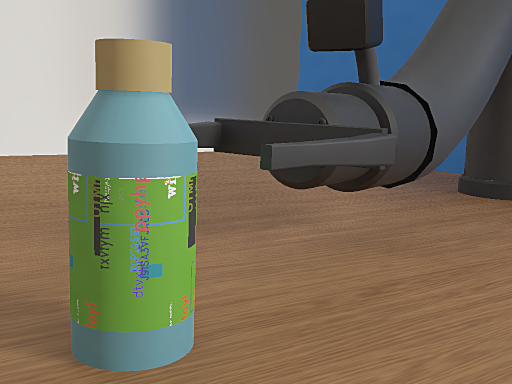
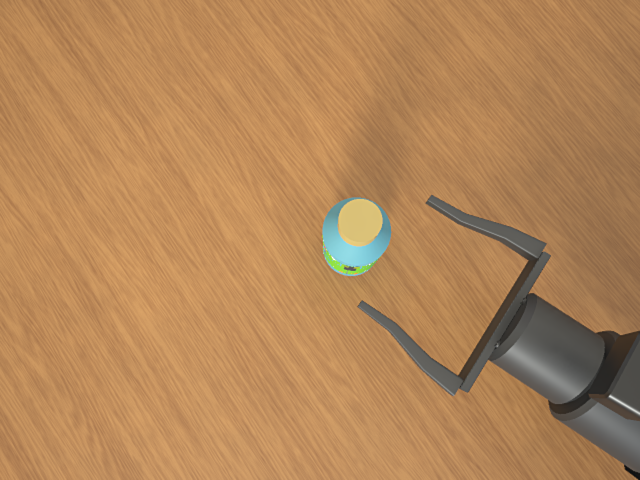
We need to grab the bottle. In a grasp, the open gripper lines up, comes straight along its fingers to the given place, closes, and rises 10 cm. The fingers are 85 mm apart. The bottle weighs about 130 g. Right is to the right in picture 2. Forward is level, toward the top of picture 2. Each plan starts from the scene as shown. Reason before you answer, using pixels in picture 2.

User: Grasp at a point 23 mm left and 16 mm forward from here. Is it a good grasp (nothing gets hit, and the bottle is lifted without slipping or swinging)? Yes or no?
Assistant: Open fingertips: (328, 277) and (393, 181)
Their height above the table: 77 mm
Way in: clear.
The fingers overlap it by 22 mm from their tips.
Width at the pads: 47 mm
Once gripped, the pads press on it about 5° from head-on.
Weight: about 130 g
Center of mass: (354, 238)
The pads can hold that.
Answer: Yes

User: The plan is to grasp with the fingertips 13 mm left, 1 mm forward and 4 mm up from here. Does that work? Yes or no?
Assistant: Open fingertips: (343, 298) and (409, 199)
Their height above the table: 82 mm
Way in: clear.
The fingers overlap it by 6 mm from their tips.
They meet a corner or a slope.
That's too steep for friction to hold.
Answer: No
